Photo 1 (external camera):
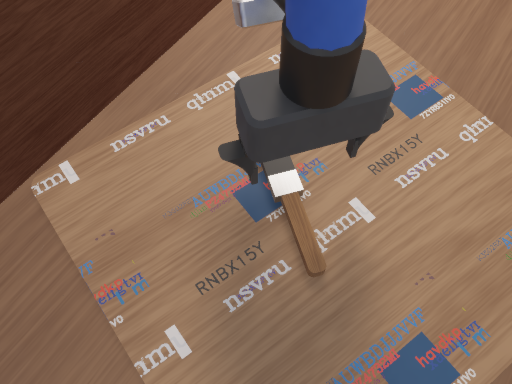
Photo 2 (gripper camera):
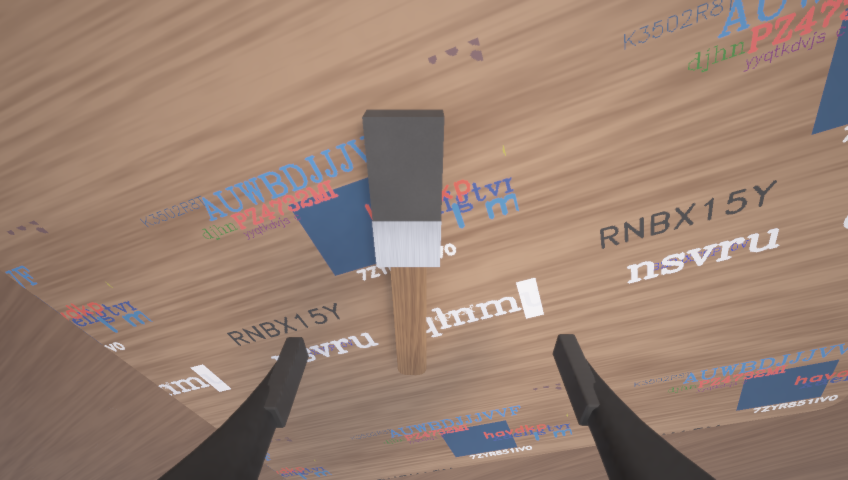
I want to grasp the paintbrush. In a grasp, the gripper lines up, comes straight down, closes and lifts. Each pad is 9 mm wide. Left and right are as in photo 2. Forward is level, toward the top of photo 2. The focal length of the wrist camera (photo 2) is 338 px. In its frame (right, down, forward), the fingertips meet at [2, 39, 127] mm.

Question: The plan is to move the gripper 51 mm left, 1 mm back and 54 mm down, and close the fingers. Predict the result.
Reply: A finger hits the paintbrush on the way in.
